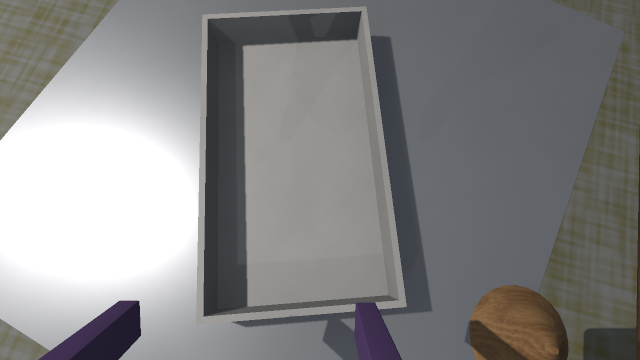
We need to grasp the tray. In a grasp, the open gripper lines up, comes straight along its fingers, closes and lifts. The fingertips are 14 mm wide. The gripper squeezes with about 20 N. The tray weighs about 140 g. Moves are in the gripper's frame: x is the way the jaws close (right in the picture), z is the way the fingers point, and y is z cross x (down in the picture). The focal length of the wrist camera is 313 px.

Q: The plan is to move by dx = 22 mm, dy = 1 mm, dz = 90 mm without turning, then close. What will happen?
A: The fingers miss it, and close on air.

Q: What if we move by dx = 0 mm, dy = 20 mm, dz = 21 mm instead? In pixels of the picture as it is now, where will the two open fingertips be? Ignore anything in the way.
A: (169, 336) and (347, 337)

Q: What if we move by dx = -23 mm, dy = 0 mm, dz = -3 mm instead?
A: (71, 322) and (293, 324)

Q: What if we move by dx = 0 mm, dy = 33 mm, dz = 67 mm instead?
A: (206, 310) and (339, 311)

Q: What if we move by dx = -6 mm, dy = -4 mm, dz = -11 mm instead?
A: (103, 324) and (342, 326)
